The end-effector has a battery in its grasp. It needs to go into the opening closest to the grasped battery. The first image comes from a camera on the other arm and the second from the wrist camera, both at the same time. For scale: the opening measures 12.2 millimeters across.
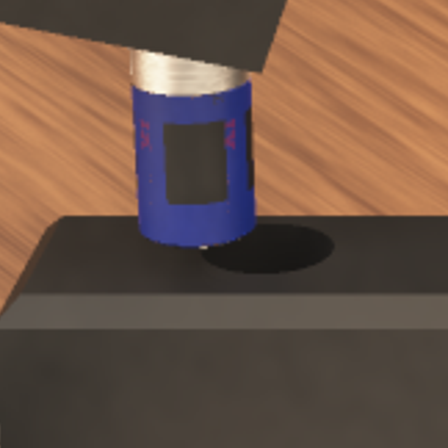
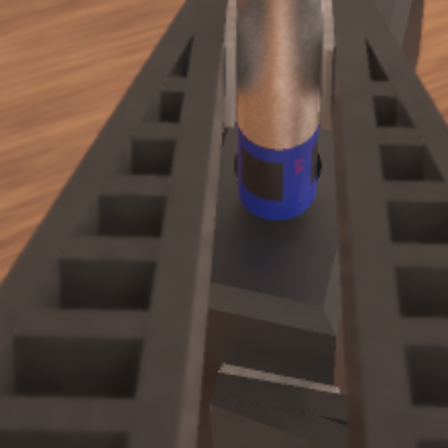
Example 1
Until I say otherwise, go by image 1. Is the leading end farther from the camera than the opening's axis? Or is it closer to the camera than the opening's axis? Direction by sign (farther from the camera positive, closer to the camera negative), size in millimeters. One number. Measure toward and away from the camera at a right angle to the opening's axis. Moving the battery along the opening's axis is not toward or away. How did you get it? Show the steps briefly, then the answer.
Image 1: leading end at (198, 227), opening at (267, 248)
Image 2: leading end at (276, 189), opening at (277, 164)
Let g be the gap along the axis, d the offset away from image 1's camera, and s the offset to the right in image 1
s ≈ -6.2 mm
In image 1 it looks 2.1 mm out along the axis: 0.93 g + 0.38 d + 0.01 s = 2.1
In image 2 it looks -0.1 mm across the axis (right is positive): -1.0 d + 0.08 s = -0.1
Solving: g = 2.5 mm, d = -0.4 mm
Final answer: -0.4

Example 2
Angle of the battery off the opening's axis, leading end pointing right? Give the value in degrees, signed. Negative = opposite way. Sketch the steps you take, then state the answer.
Leading end at (198, 227)
10 mm back along its center line: (193, 123)
If it were straight, that would be at (193, 123)
The difference has a component of 0.0 px left
At about 11.33 px/mm, that's 0.0 / 11.33 = 0.0 mm
Its tail end leans asin(0.0 / 10) = 0° that way
Final answer: 0

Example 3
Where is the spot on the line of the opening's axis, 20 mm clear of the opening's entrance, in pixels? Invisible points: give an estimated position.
(260, 38)

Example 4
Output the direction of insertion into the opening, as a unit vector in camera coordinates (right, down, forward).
[0.00, 0.95, 0.30]

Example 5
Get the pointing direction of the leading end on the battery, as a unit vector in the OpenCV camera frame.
[0.00, 0.95, 0.30]

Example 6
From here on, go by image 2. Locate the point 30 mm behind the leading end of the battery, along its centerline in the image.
(279, 30)

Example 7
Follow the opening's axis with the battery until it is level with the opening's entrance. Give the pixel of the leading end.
(276, 201)

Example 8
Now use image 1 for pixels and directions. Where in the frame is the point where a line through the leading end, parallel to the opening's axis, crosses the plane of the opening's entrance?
(199, 253)

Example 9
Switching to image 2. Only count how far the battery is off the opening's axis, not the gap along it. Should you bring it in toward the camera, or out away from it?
Out away from it

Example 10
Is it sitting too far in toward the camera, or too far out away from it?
Too far in toward the camera
